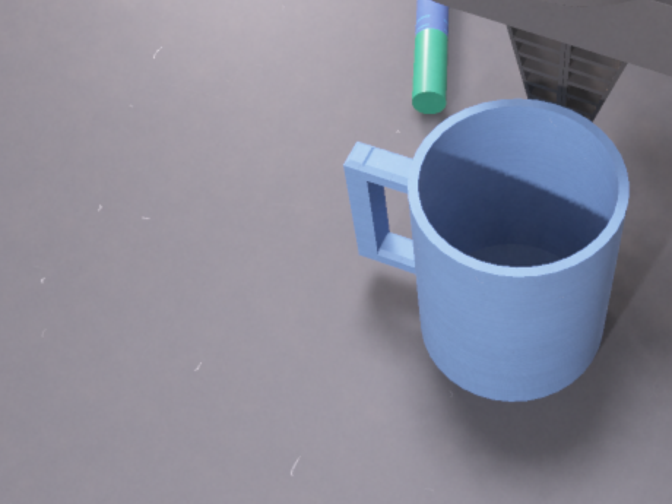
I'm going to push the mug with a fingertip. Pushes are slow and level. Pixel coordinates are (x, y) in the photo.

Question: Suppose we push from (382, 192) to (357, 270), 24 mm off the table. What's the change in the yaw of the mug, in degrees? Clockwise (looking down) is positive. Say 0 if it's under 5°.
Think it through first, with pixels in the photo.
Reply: In the photo, it goes mostly down.
The center of mass is at (498, 260). Projected to the push's height, it's at (498, 284).
The push's line passes left of the center of mass.
Pushing down, left of the center of mass, turns it counterclockwise.
Answer: -26
